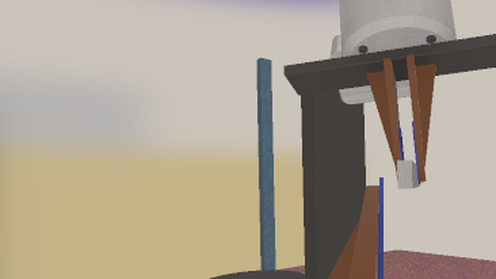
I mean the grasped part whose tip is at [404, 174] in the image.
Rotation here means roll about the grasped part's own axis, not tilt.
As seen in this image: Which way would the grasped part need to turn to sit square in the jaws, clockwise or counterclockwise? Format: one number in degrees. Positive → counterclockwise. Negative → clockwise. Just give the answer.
5

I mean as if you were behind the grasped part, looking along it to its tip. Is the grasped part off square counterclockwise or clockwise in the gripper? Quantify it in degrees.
Counterclockwise, 5°

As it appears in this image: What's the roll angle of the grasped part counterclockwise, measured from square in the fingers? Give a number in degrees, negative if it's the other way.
-5

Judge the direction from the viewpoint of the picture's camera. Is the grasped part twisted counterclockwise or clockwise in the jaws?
Clockwise
